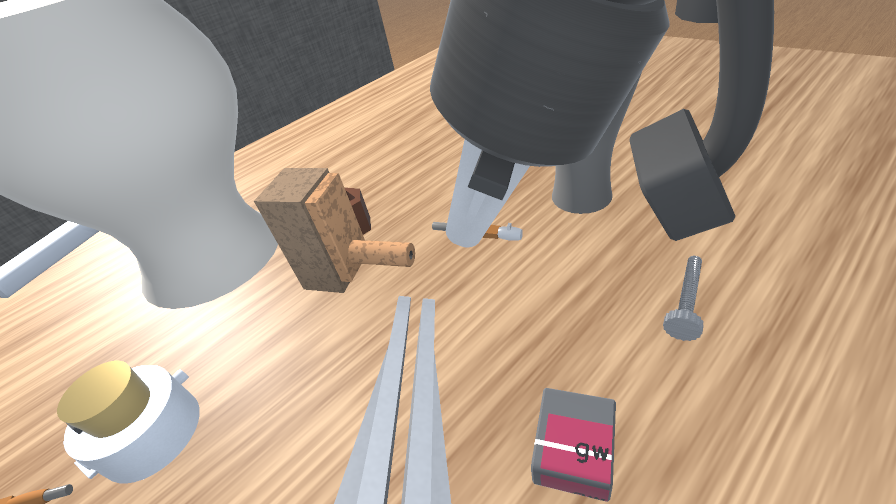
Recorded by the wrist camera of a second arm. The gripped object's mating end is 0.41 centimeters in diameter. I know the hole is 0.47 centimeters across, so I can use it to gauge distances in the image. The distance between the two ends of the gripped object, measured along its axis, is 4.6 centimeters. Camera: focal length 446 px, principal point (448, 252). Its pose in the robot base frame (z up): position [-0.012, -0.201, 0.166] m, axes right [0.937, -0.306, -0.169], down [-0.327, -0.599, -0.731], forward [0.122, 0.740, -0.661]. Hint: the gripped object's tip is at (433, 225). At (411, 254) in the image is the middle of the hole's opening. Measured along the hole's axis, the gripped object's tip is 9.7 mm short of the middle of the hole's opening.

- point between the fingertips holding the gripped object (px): (461, 237)
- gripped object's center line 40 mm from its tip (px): (509, 233)
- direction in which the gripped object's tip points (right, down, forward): [-0.92, -0.11, 0.37]
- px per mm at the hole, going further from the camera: 0.8
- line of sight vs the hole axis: 68 degrees
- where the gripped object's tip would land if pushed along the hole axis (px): (415, 225)
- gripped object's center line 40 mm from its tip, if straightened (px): (511, 228)
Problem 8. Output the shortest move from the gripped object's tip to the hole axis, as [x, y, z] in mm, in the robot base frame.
[-7.5, -11.5, -8.2]
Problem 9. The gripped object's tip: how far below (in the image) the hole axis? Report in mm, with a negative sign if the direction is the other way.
-15.4
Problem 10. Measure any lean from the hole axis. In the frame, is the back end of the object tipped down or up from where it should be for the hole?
down
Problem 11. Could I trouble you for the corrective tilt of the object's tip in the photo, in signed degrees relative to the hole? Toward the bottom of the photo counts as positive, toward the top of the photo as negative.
+3°
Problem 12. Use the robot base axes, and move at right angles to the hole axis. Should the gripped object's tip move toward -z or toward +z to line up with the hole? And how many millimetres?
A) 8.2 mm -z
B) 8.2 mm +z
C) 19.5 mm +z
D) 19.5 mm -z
A
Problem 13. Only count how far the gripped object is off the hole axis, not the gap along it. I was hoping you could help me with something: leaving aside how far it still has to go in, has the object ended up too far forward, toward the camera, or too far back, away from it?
back
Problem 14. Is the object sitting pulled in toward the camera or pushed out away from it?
Pushed out away from the camera, 4.6 mm.
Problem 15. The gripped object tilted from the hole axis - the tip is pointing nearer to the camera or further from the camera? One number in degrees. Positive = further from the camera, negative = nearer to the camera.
4
